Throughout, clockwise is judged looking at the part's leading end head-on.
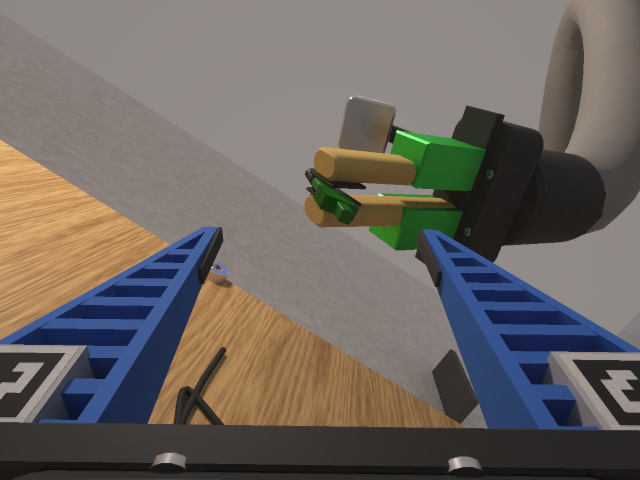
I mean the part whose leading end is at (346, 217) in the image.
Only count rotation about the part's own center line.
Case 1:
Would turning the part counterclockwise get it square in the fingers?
Yes
